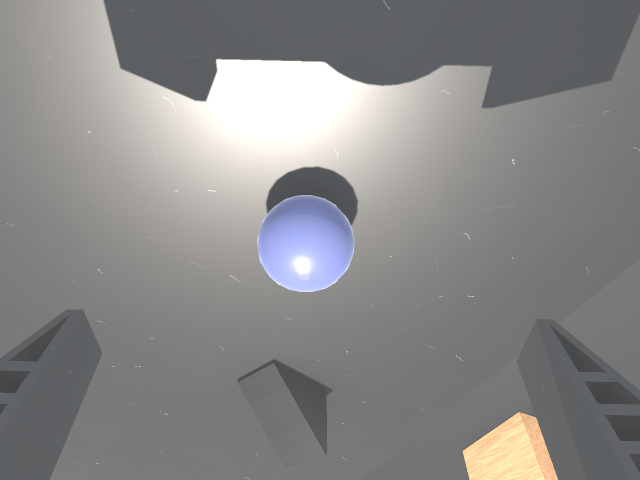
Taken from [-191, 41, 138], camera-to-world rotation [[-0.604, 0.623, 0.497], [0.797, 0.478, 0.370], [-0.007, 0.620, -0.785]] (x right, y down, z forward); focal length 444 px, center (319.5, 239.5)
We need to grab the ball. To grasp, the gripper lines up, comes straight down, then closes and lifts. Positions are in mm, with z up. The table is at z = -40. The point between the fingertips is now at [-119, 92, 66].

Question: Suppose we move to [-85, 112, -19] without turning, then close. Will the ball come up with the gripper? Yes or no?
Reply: Yes

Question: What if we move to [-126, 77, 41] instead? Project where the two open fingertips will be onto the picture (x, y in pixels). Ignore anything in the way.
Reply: [84, 224] and [478, 233]

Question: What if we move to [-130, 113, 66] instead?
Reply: [191, 343] and [614, 351]

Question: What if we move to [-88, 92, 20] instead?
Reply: [115, 277] and [409, 283]

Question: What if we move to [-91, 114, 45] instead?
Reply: [153, 351] and [474, 357]

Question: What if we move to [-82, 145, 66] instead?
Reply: [210, 453] and [532, 458]
